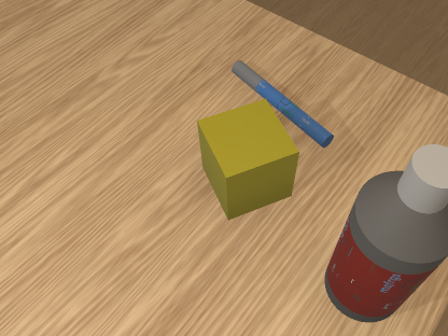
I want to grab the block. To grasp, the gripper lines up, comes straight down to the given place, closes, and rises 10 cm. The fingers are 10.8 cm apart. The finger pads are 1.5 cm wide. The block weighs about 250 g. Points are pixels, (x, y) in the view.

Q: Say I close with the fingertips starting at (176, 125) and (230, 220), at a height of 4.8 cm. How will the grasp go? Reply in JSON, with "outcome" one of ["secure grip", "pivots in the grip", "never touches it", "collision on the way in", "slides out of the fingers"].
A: {"outcome": "never touches it"}
